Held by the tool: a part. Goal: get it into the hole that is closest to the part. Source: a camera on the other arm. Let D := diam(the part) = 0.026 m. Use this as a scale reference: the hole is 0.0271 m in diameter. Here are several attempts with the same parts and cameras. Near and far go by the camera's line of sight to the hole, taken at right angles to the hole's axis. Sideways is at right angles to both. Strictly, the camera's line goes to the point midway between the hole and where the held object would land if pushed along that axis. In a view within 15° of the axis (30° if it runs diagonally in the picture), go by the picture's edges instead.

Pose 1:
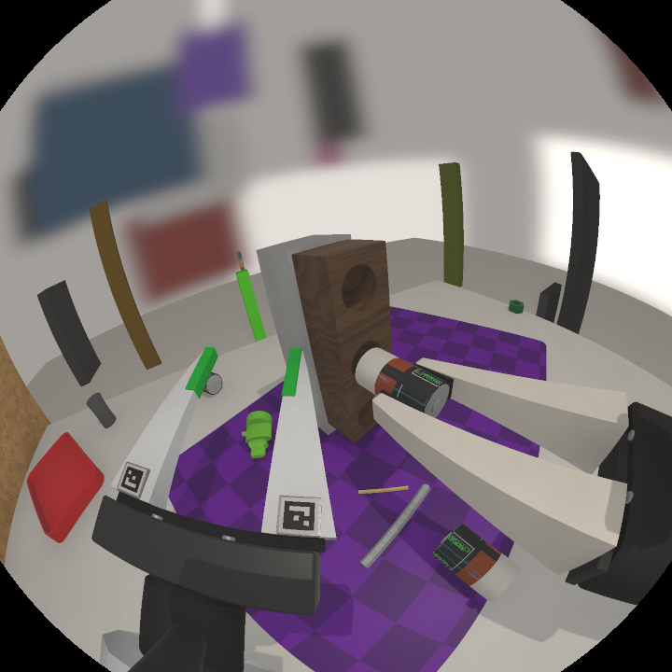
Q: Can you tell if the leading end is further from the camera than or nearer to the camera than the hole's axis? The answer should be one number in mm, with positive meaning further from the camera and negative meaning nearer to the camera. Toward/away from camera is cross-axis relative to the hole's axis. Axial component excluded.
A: 1.1
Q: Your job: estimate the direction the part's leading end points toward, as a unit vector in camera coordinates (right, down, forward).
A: [-0.60, -0.32, 0.74]

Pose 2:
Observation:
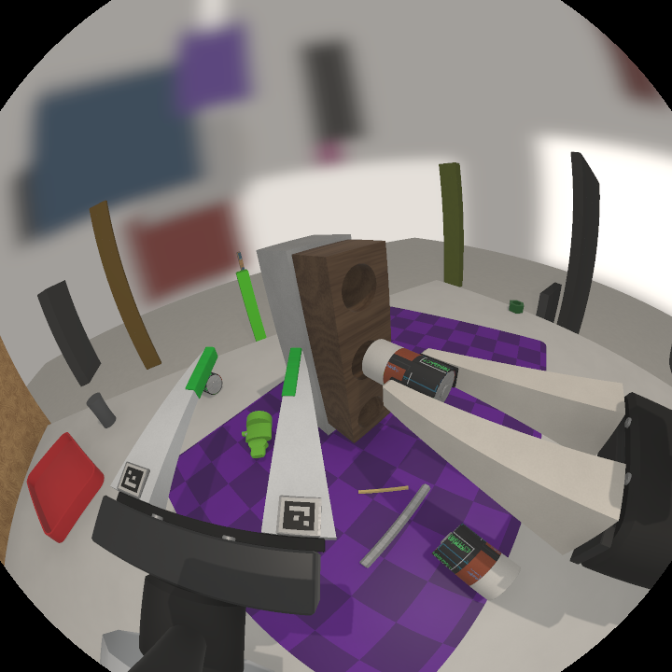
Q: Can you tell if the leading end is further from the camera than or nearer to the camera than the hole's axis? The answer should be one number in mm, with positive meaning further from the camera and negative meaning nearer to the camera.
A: 4.2
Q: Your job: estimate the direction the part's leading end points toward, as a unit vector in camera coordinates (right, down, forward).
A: [-0.65, -0.31, 0.69]

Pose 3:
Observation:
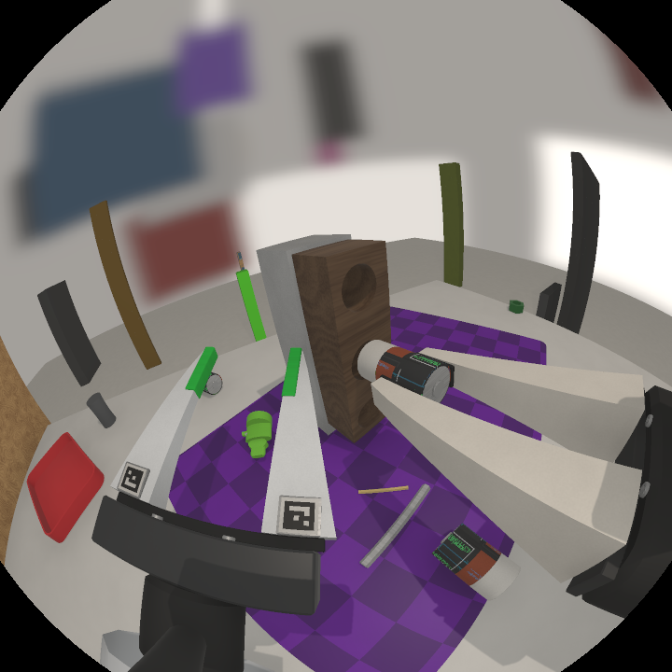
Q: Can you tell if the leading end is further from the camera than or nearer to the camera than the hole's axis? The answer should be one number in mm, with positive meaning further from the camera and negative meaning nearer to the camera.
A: 2.4
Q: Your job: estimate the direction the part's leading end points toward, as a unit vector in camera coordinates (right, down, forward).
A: [-0.54, -0.23, 0.81]

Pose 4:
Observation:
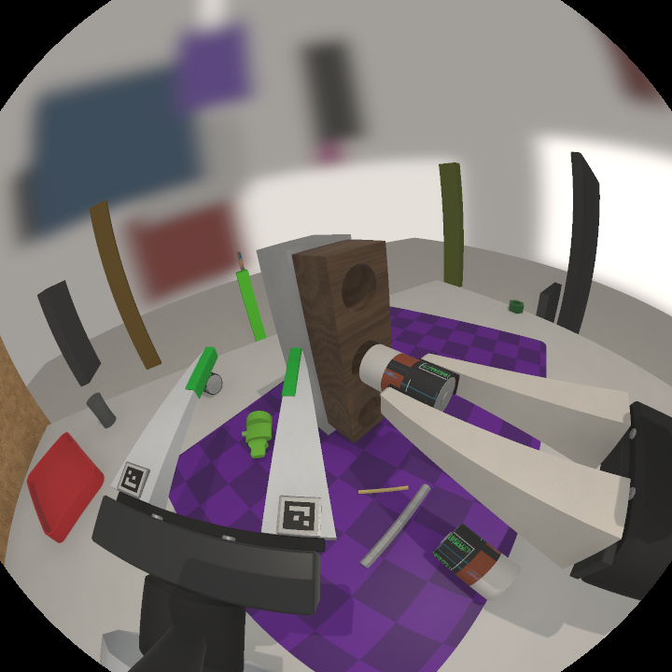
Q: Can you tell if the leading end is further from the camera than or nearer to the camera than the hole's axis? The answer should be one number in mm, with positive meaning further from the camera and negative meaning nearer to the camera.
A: -0.1
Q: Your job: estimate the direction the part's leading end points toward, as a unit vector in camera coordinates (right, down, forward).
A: [-0.65, -0.29, 0.70]

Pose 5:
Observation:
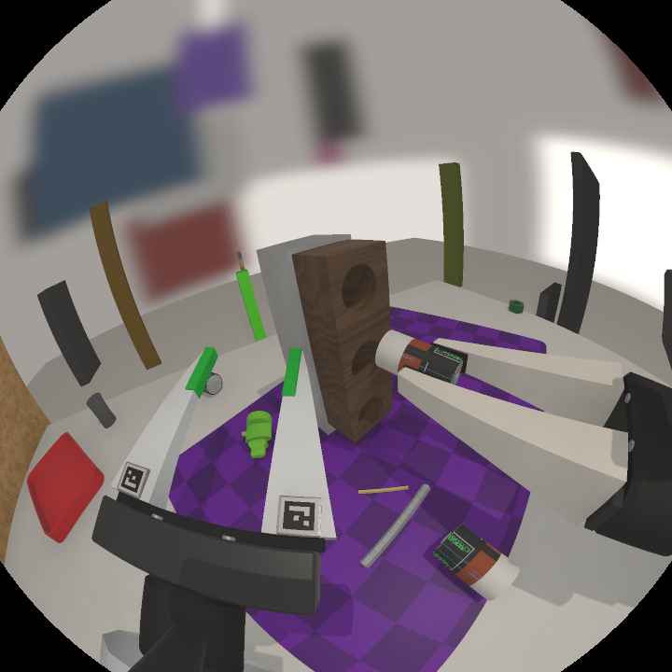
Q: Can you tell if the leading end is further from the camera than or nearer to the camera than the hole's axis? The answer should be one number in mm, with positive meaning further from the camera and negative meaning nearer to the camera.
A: 11.0
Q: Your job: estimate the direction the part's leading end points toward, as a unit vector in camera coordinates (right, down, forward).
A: [-0.74, -0.34, 0.57]
